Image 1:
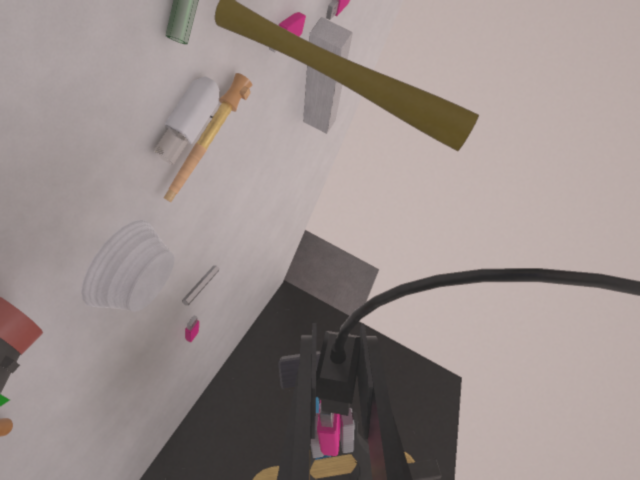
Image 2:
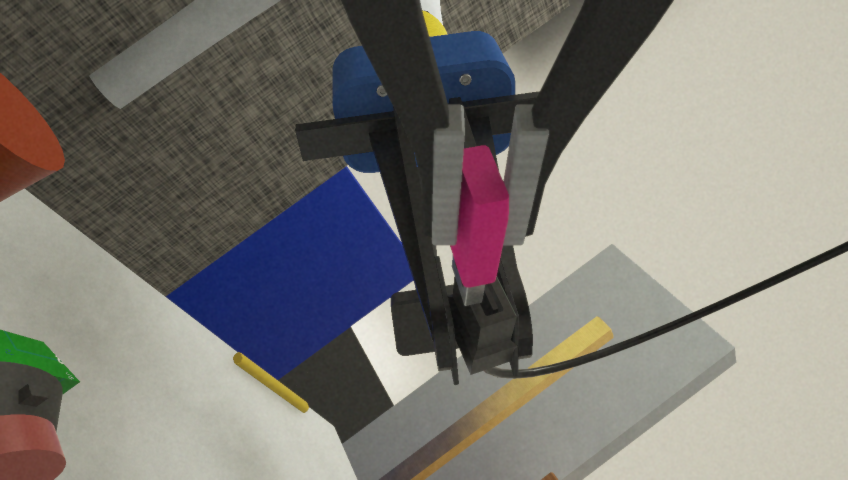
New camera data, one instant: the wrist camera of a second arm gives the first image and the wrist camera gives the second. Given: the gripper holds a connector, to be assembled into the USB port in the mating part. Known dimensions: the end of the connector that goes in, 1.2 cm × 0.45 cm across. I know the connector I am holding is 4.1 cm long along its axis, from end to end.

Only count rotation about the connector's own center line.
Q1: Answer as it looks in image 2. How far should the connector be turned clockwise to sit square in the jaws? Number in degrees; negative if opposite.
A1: +14
